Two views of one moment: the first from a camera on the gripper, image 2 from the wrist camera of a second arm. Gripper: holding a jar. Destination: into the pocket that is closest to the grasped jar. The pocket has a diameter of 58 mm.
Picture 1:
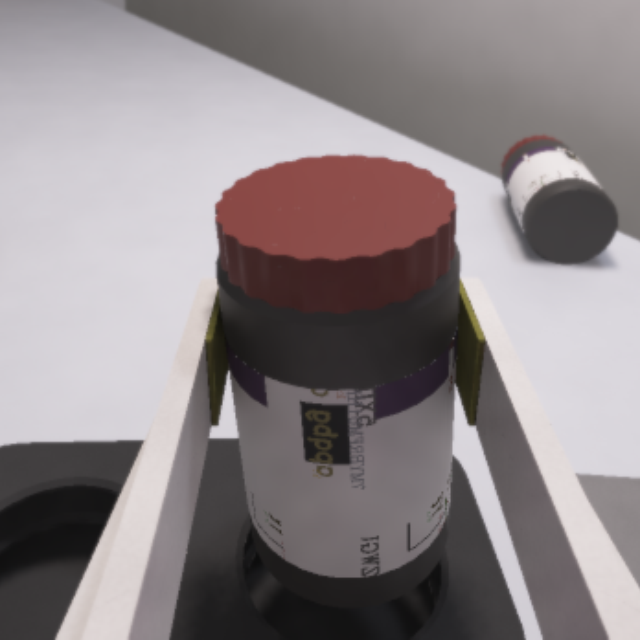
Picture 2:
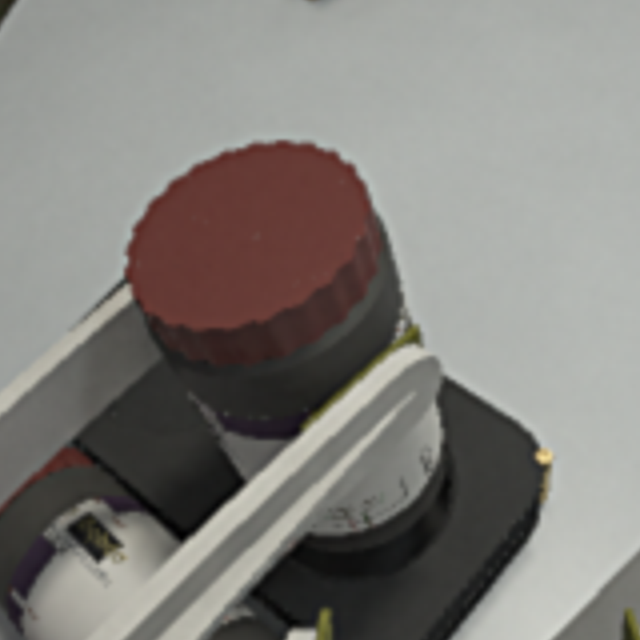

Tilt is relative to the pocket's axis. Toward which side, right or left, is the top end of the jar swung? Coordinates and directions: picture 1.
left
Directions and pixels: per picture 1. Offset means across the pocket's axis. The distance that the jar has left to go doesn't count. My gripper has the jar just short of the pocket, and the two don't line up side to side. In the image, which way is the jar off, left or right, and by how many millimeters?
Right, 1.0 mm
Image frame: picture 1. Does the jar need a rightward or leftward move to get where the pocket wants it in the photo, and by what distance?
Leftward, 1.0 mm
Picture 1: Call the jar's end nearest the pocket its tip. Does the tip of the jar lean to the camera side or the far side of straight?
It leans to the far side, by 2°.
